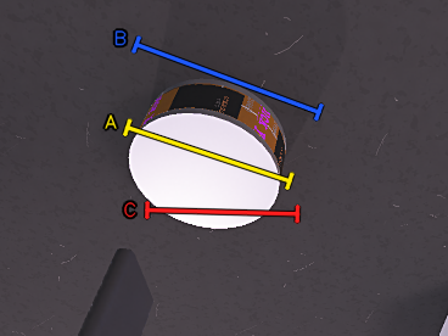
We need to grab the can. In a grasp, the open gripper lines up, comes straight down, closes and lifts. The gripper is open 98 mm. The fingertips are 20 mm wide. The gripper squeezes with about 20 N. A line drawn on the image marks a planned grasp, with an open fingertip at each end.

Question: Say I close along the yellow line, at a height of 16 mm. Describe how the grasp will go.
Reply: It's held firmly, and lifts cleanly.
